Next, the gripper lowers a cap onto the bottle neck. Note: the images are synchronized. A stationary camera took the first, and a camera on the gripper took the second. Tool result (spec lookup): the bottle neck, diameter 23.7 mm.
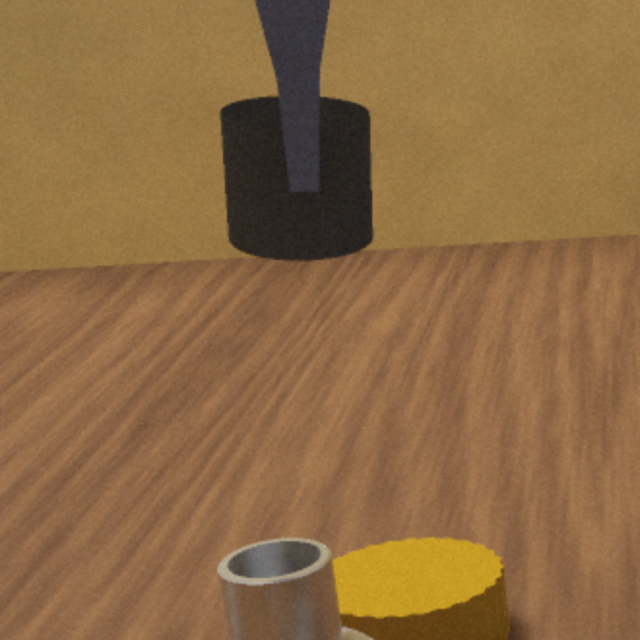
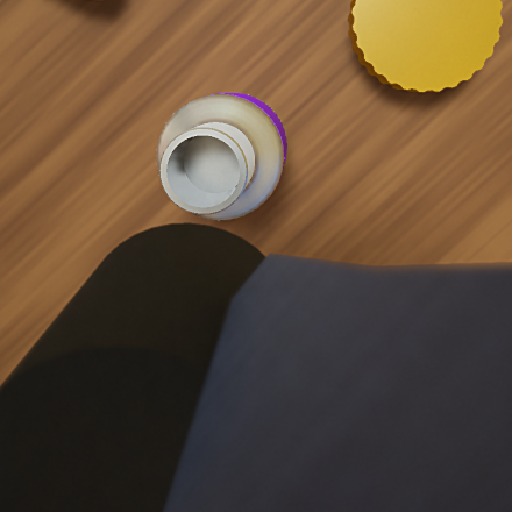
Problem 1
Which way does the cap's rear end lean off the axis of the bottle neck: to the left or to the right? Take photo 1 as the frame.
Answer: right
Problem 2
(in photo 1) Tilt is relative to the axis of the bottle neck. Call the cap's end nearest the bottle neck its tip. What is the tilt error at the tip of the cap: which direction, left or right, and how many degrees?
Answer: Left, 5°
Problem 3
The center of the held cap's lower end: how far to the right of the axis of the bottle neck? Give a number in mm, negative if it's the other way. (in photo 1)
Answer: +14.4
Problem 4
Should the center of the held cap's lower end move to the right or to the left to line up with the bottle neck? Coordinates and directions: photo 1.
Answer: left
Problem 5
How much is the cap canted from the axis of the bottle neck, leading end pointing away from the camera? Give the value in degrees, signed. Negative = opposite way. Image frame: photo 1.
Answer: +7
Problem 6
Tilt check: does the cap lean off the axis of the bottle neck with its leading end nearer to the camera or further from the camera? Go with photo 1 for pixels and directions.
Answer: further
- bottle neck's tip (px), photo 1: (274, 559)
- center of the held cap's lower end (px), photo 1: (301, 238)
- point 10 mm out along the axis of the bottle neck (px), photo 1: (267, 515)
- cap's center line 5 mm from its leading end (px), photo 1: (300, 214)
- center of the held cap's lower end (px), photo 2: (189, 318)
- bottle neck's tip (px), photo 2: (203, 171)
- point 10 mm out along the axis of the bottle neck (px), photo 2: (195, 178)
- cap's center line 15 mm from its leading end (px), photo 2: (158, 400)
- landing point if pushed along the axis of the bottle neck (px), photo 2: (246, 204)
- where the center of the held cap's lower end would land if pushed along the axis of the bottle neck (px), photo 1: (343, 550)
